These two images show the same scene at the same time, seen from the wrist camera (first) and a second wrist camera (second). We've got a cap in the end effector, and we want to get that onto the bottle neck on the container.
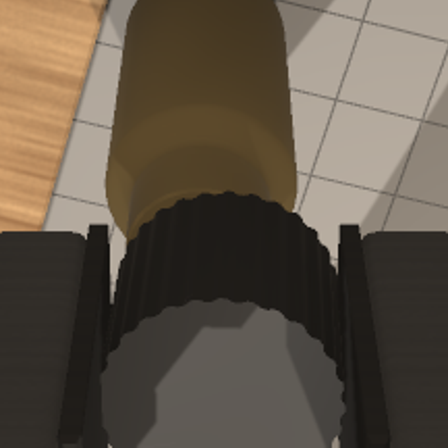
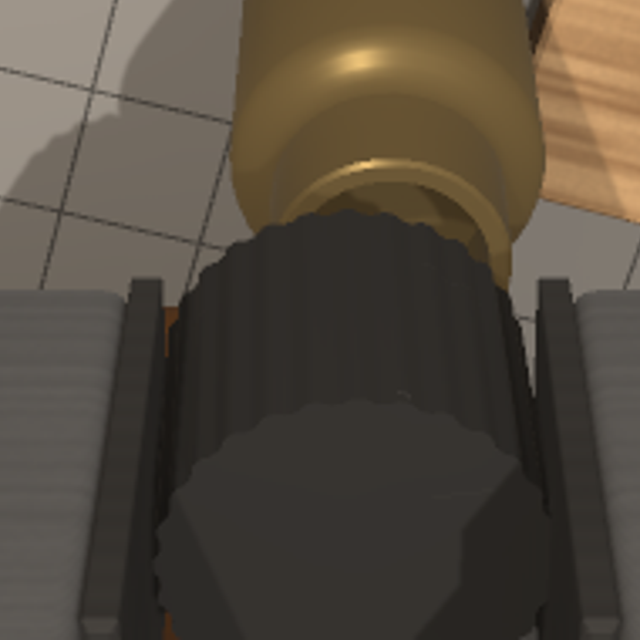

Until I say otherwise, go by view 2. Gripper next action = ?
Shift the cap 3.3 mm to the right and 1.6 mm toward the viewer. Then slide it straight on.
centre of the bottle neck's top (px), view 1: x=199, y=254
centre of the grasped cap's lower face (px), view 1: x=227, y=288
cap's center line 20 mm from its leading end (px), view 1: x=220, y=403
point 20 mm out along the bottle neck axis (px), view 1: x=196, y=363
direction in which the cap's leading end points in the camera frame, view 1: [0.03, -0.36, 0.93]
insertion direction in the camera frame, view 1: [0.00, -0.39, 0.92]
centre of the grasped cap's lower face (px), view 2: x=344, y=361
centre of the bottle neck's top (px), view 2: x=390, y=267
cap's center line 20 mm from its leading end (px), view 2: x=355, y=562
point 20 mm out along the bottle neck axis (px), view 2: x=395, y=440
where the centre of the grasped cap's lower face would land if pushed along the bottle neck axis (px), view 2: x=345, y=287
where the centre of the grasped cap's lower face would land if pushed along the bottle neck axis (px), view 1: x=227, y=241
